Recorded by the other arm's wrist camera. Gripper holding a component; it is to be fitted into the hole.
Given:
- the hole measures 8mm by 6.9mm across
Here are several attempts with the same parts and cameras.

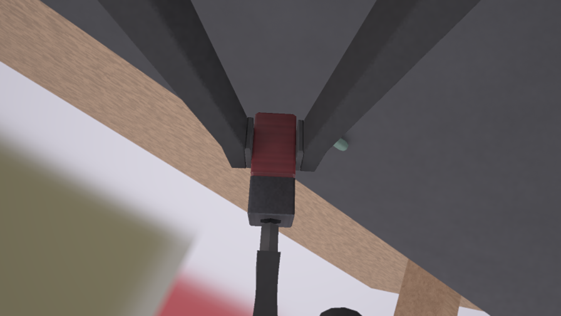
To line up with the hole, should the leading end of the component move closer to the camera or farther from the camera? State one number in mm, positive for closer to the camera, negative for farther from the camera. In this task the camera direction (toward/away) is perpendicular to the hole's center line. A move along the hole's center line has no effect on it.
4
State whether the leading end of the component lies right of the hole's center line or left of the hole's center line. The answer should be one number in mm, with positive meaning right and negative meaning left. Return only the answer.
0
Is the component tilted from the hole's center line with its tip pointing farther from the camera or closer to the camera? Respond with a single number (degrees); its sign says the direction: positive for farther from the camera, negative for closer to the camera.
19
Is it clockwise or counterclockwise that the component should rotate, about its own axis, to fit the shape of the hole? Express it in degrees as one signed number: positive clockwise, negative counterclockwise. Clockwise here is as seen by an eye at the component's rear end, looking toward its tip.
-2
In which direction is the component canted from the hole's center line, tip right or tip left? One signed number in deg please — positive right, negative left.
0
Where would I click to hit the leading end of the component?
(269, 227)

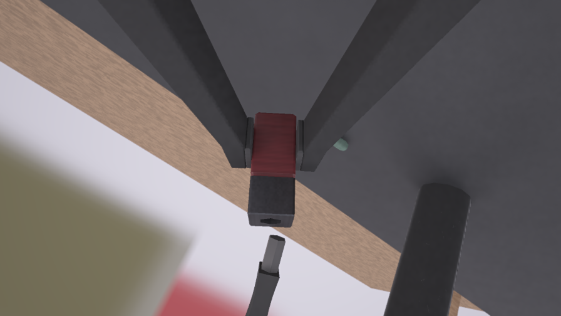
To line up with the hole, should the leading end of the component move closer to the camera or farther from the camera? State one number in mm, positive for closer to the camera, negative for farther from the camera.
11
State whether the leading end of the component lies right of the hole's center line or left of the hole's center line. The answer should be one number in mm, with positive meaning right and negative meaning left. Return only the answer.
3
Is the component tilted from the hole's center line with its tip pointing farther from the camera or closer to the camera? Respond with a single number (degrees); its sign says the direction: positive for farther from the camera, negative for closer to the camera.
-29
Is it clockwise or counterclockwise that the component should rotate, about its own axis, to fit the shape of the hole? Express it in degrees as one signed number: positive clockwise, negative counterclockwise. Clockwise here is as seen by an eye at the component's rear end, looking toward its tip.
-5
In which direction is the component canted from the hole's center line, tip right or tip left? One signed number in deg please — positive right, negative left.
12
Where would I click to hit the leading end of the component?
(277, 237)

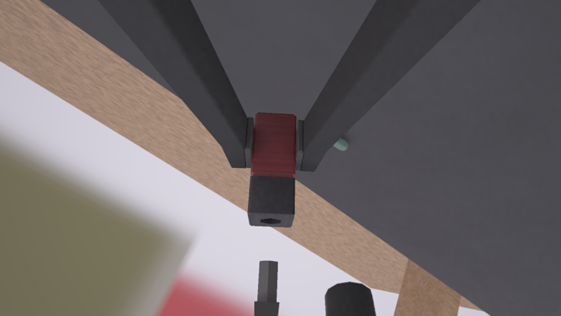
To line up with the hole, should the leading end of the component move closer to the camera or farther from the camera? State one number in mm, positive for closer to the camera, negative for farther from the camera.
0
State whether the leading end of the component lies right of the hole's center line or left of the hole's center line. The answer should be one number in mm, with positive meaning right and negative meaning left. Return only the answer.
0
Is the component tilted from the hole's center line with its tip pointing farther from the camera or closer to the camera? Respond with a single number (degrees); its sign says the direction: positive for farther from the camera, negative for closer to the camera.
0
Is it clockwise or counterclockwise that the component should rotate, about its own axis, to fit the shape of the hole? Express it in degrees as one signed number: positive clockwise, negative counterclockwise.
0
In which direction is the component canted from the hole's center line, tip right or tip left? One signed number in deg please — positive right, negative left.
0
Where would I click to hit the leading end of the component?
(268, 261)

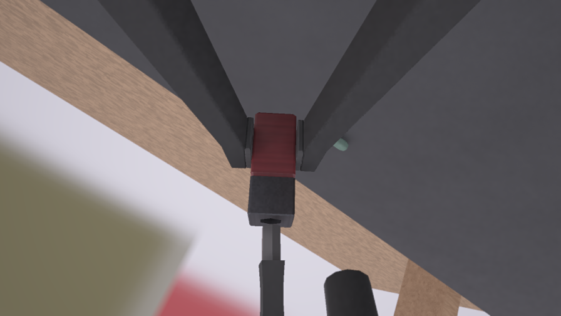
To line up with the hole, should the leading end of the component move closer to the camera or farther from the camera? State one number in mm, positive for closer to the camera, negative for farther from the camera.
3
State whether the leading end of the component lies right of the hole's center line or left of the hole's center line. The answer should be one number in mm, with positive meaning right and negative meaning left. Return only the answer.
0
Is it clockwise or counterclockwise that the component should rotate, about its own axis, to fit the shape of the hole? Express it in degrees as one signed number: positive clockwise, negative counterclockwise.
-6
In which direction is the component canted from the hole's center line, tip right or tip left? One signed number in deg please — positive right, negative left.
-3
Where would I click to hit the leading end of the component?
(271, 226)

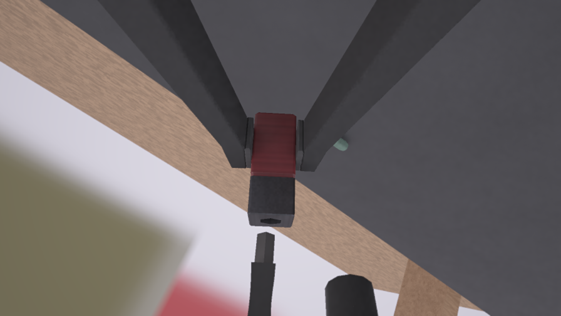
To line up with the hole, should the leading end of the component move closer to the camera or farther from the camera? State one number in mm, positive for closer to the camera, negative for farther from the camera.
2
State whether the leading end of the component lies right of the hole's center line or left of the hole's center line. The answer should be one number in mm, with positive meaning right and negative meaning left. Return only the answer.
-1
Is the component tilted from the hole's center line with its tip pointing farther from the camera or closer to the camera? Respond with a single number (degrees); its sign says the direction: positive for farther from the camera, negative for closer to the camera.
18
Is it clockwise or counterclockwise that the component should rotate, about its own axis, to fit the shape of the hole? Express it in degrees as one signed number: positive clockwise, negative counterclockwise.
0
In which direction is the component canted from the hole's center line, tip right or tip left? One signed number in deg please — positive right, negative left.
1
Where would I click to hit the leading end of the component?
(266, 236)

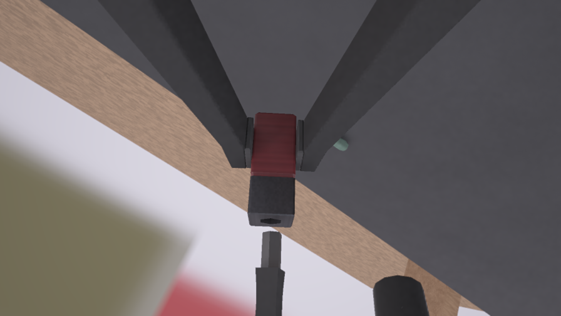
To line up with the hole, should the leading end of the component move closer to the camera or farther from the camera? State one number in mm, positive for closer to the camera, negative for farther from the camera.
3
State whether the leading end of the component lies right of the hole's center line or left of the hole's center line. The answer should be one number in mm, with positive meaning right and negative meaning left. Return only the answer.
1
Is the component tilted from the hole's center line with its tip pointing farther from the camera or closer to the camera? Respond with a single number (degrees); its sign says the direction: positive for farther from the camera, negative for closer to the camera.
0
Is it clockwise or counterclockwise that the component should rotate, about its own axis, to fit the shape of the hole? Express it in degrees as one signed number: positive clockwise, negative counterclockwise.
14
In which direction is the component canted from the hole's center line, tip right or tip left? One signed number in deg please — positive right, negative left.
0
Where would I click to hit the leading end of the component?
(272, 233)
